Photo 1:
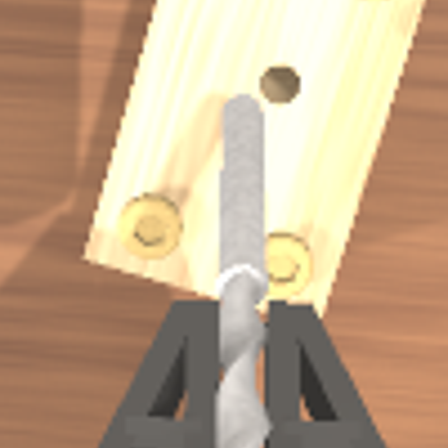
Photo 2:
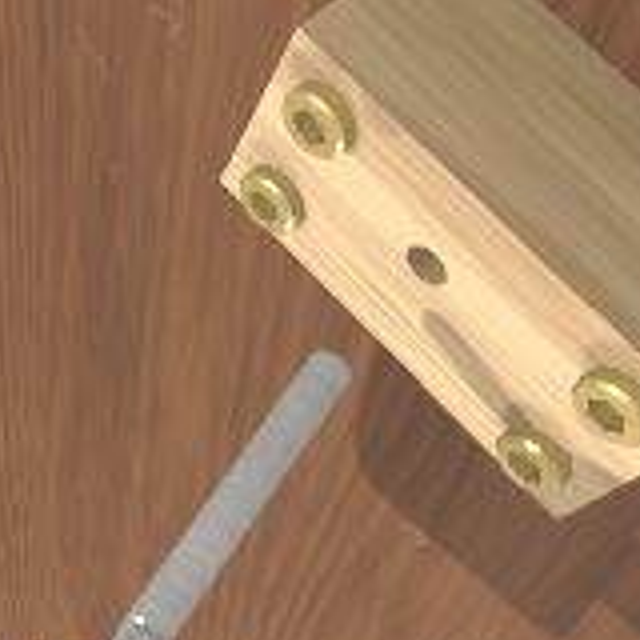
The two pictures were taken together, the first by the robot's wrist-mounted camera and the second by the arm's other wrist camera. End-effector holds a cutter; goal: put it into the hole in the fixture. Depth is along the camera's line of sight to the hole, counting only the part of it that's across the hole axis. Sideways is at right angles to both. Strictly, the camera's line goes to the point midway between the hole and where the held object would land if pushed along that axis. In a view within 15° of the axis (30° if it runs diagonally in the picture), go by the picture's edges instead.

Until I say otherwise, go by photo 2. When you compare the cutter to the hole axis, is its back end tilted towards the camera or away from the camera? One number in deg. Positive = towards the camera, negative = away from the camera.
4
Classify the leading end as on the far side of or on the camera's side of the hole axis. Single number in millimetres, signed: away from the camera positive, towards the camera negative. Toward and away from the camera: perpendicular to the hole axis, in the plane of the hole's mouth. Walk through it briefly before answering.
Photo 2: leading end at [333, 363], hole at [426, 265]
Photo 1: leading end at [242, 110], hole at [280, 84]
Let g be the gap along the axis, d the offset away from photo 2's camera, and s the offset downward in photo 2
s ≈ 1.0 mm
In photo 2 it looks 10.5 mm out along the axis: 0.83 g + 0.55 d = 10.5
In photo 1 it looks -3.6 mm across the axis (right is positive): -0.9 d - 0.44 s = -3.6
Solving: g = 10.3 mm, d = 3.5 mm
Answer: 3.5
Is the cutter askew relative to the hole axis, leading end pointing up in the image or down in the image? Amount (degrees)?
Up, 12 degrees
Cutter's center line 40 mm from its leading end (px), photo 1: [242, 400]
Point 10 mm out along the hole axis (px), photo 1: [283, 112]
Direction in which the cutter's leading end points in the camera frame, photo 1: [0.07, -0.39, 0.92]
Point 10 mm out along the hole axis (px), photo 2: [343, 338]
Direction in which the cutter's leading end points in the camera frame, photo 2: [0.59, -0.70, 0.40]
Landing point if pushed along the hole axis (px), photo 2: [417, 290]
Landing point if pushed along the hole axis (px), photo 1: [242, 82]
